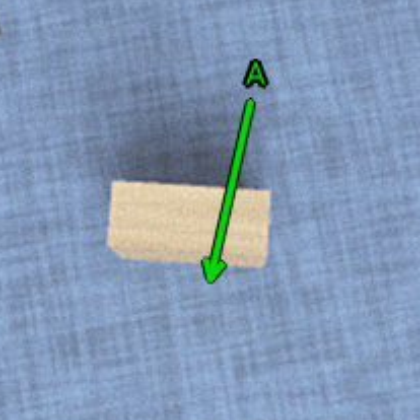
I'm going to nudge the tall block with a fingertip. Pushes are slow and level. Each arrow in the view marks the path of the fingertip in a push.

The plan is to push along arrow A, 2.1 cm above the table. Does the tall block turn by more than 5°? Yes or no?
Yes
